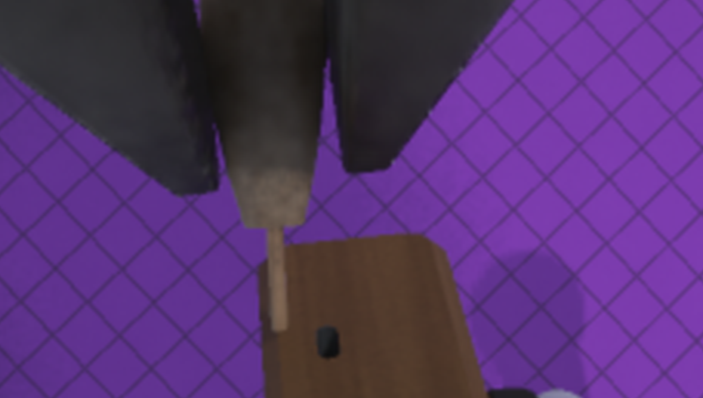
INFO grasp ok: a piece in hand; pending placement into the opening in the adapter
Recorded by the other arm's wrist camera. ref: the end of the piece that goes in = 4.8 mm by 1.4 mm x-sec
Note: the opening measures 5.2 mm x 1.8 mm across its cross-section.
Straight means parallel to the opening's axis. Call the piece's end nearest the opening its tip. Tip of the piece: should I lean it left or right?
Right.
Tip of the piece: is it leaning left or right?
Left.
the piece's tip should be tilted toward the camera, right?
no
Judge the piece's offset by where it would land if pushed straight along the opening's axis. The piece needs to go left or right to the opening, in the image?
Right
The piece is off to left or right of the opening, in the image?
Left
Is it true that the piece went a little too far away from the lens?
Yes
